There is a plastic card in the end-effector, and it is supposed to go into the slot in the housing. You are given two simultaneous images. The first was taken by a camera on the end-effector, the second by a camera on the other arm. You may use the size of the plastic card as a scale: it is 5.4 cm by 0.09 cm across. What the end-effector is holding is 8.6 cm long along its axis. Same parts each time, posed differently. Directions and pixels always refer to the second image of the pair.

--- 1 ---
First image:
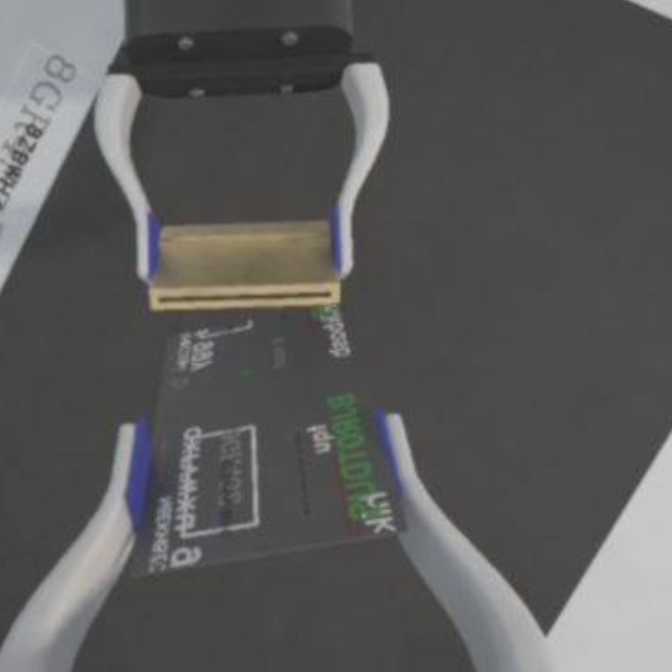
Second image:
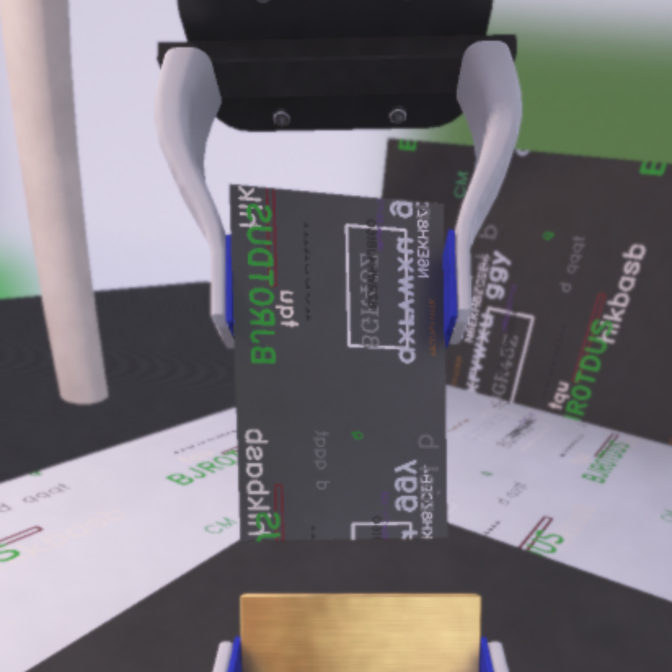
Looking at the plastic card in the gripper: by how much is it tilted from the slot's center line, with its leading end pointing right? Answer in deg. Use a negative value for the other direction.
1
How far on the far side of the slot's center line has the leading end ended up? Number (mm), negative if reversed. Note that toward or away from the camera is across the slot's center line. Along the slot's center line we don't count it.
0.2

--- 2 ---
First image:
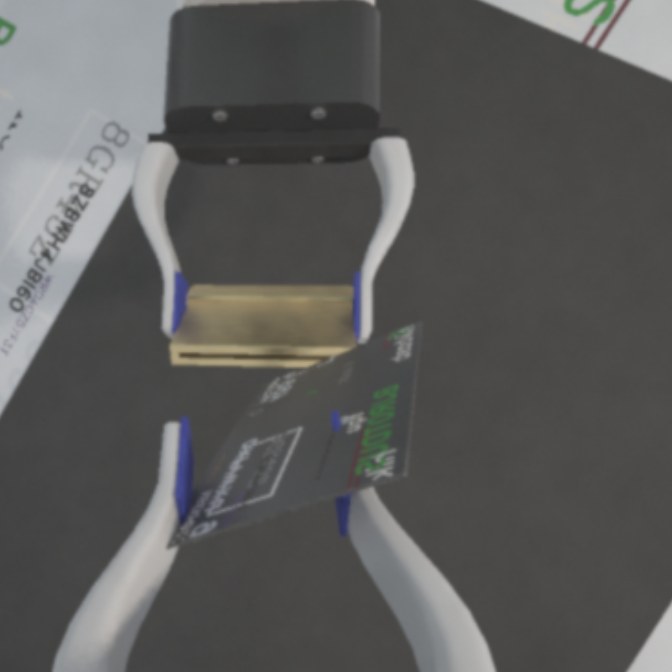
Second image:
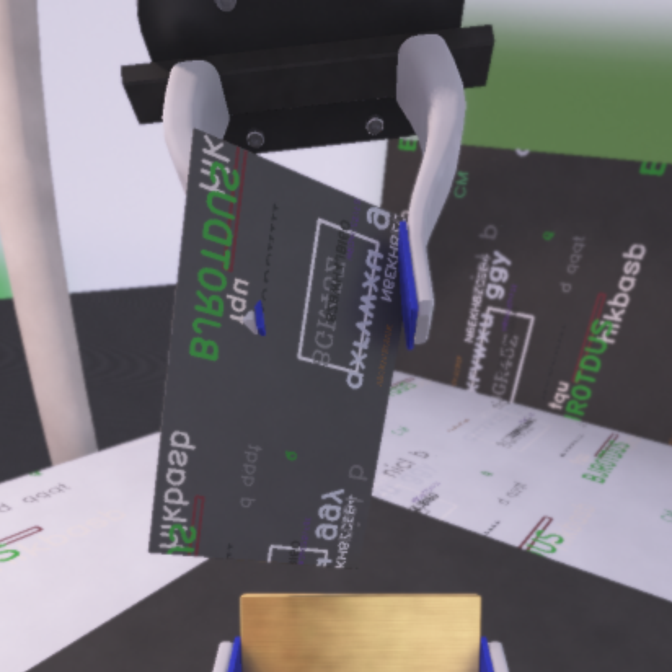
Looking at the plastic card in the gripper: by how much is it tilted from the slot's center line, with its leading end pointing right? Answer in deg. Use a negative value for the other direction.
-9
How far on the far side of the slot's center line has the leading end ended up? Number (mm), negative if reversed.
-4.0

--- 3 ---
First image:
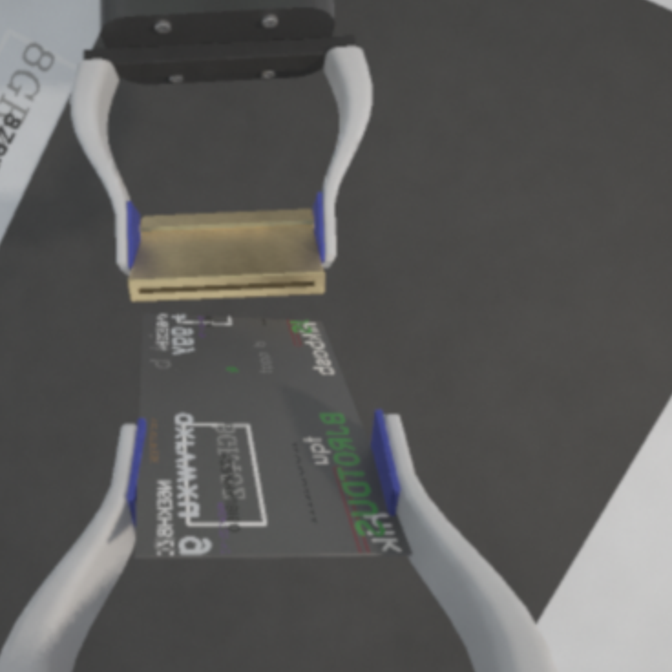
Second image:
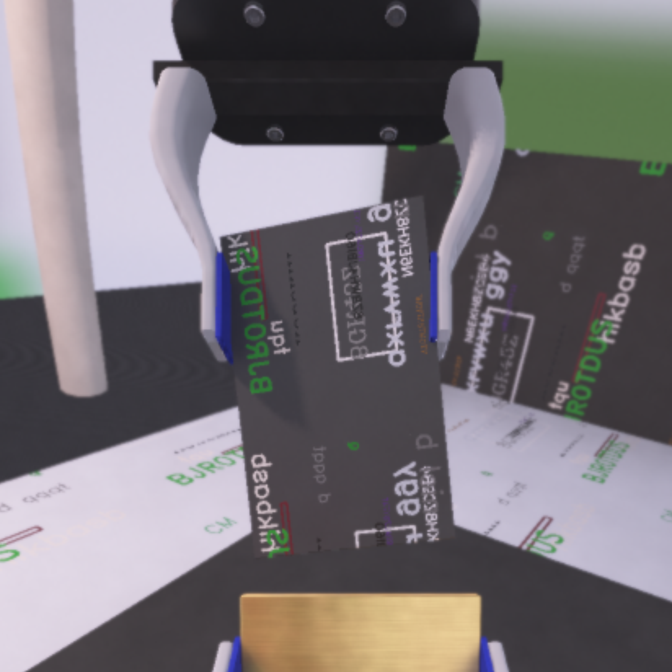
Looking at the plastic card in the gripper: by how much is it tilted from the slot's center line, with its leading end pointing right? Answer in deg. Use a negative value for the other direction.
6
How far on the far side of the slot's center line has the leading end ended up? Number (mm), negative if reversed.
4.1
